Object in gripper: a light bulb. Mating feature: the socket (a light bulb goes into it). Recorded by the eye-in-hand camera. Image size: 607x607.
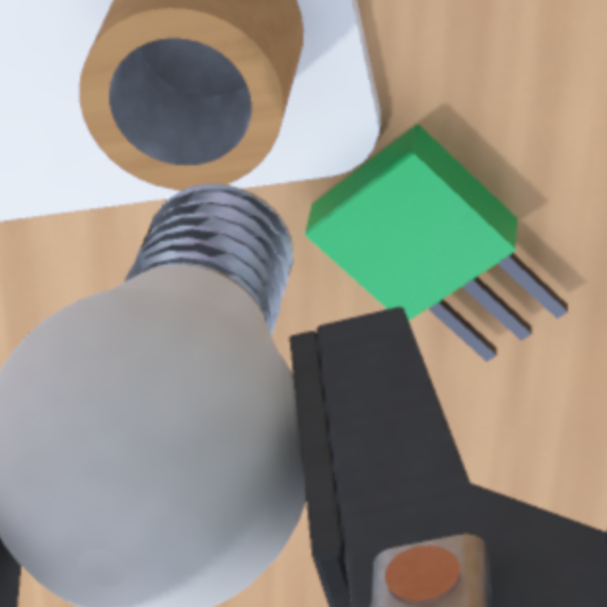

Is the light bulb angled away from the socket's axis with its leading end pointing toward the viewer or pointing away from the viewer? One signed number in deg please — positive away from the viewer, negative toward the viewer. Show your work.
If it were straight, the light bulb would be seen about 37° from end-on
It's seen about 35° from end-on
Its tail end leans 37 - 35 = 2° toward the viewer, so its leading end points away from the viewer
=> 2
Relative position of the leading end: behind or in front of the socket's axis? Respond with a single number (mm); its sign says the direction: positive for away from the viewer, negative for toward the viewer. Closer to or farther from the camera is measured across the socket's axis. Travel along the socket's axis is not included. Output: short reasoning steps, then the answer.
Leading end at (221, 244), socket at (179, 103)
Gap along the axis ≈ 17.7 mm
Pushed straight in, it lands at (251, 142)
Its miss has a component of 14.9 px away from the viewer
Scale that way ≈ 8.58 px/mm
Offset = 14.9 / 8.58 = 1.7 mm
=> 1.7
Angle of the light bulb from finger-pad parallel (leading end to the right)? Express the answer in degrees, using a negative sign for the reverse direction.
13
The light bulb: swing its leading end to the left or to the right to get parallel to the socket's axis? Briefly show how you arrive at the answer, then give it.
Leading end at (221, 244)
30 mm back along its center line: (144, 452)
If it were straight, that would be at (157, 463)
The difference has a component of 15.6 px to the left
At about 12.68 px/mm, that's 15.6 / 12.68 = 1.2 mm
Its tail end leans asin(1.2 / 30) = 2° that way, so its leading end points to the right
=> left
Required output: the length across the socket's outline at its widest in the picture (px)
145
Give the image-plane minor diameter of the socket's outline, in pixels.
124
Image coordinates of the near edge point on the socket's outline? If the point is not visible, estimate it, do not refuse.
(198, 41)
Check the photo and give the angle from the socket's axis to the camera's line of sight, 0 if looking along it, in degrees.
33
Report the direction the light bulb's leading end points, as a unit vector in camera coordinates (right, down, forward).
[0.28, -0.63, 0.73]
